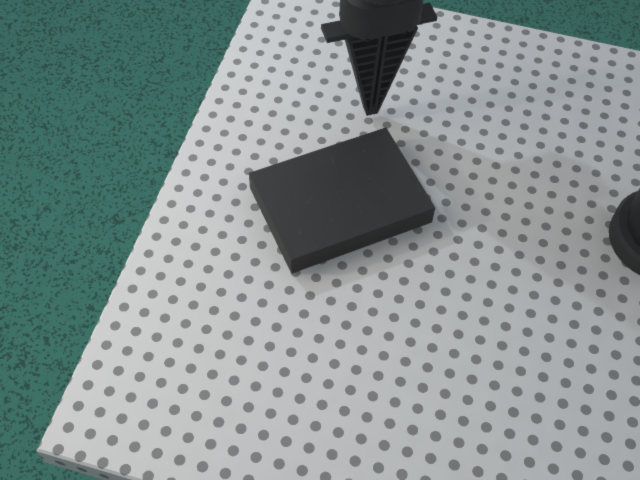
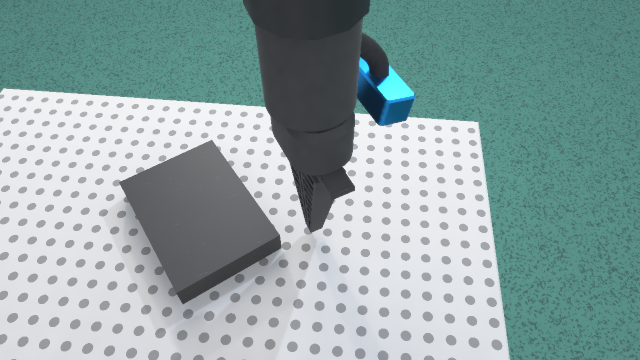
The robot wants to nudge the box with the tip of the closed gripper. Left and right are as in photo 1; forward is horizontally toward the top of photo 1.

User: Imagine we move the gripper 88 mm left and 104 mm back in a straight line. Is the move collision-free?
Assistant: No.
